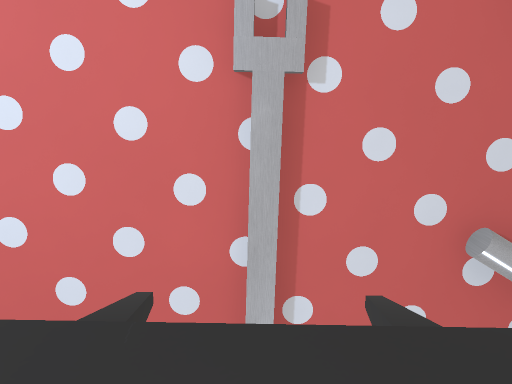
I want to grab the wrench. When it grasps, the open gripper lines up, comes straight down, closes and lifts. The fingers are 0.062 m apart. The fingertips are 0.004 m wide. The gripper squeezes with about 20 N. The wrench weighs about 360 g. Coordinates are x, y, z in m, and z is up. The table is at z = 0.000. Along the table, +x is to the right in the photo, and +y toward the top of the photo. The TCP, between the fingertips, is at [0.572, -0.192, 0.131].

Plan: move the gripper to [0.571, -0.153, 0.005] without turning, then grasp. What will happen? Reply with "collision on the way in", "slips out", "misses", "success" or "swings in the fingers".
success
